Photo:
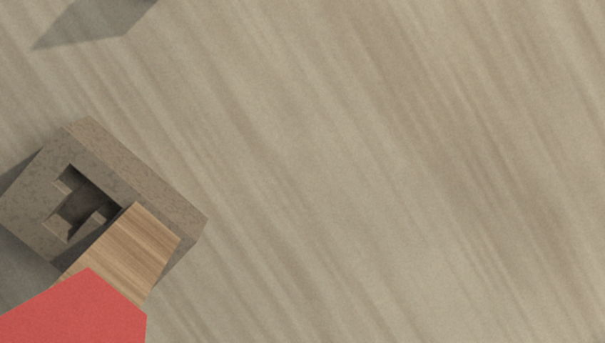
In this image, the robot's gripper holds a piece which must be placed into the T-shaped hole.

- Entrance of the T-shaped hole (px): x=74, y=209
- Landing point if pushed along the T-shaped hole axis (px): x=140, y=240
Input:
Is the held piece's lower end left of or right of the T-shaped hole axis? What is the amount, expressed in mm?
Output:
18.7 mm right
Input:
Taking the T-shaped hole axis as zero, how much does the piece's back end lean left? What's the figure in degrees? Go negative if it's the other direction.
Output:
0
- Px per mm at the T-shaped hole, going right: 3.4
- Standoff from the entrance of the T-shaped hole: 0.1 mm
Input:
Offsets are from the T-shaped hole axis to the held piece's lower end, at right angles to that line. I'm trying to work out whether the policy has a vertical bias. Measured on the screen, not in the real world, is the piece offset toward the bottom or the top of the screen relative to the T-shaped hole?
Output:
Bottom
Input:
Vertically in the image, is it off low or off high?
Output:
Low
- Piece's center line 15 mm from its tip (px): x=124, y=259
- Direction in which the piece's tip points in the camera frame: [0.00, -0.23, 0.97]
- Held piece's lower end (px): x=139, y=240
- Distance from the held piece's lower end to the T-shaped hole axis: 21.0 mm
